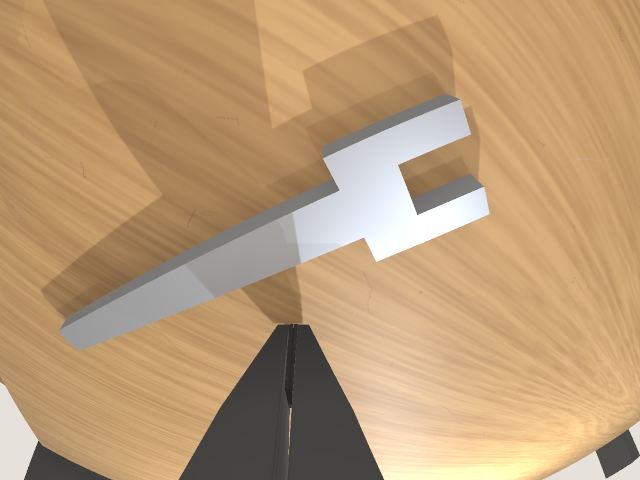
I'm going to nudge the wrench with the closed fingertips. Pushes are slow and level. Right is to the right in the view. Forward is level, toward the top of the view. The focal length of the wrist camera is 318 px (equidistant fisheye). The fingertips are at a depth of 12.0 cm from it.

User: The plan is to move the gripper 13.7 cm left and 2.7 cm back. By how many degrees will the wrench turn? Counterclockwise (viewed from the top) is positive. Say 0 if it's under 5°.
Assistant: 0

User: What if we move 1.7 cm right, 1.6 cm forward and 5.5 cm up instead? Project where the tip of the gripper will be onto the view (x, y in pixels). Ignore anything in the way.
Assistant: (349, 460)

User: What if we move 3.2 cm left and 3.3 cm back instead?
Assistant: (232, 376)
